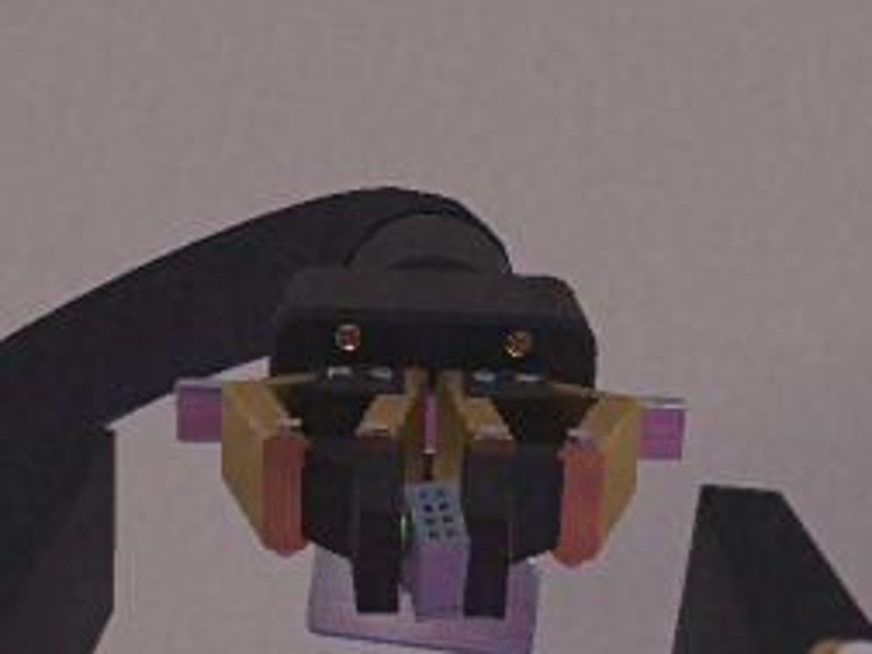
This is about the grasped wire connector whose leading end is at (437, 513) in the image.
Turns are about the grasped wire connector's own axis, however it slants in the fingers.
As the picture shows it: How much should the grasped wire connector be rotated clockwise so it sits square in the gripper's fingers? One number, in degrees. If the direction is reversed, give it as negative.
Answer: 12
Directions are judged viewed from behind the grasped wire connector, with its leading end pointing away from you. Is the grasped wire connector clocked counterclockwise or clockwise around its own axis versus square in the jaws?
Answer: clockwise
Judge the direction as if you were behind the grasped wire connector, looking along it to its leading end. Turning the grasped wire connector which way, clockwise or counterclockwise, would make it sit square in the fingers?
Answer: counterclockwise
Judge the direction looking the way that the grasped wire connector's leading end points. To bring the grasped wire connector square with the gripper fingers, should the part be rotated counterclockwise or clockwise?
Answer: counterclockwise
